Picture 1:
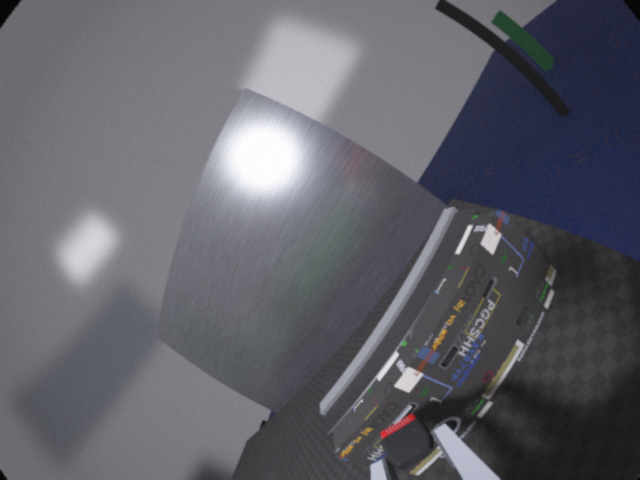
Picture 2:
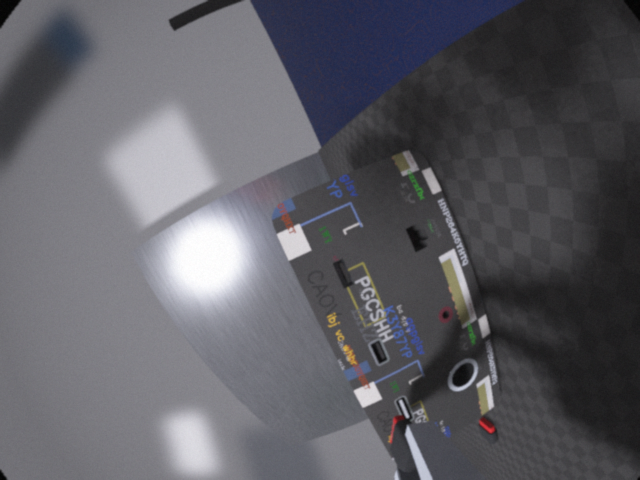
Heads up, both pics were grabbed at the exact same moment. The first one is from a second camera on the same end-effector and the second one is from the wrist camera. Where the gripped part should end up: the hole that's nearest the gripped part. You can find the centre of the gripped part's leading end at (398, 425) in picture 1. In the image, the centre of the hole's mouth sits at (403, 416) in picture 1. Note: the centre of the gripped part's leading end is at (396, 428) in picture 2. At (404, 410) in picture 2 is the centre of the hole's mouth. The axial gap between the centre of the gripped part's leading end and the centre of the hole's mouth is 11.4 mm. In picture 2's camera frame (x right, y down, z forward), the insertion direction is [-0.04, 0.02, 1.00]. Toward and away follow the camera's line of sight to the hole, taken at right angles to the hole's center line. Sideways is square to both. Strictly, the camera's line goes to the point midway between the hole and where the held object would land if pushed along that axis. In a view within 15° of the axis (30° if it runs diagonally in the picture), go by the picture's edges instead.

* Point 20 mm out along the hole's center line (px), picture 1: (415, 439)
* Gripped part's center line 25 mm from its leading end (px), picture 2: (412, 460)
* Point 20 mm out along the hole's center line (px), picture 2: (417, 431)
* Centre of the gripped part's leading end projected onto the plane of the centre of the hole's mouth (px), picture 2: (390, 416)
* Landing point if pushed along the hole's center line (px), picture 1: (392, 412)

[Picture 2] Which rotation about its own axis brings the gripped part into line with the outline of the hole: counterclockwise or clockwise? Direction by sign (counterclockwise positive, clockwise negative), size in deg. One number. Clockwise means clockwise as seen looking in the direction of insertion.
25

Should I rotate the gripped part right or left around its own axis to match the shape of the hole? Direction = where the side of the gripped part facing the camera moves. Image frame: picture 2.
Left
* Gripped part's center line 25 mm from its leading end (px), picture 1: (415, 458)
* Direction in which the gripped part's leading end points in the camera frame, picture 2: [-0.05, 0.04, 1.00]
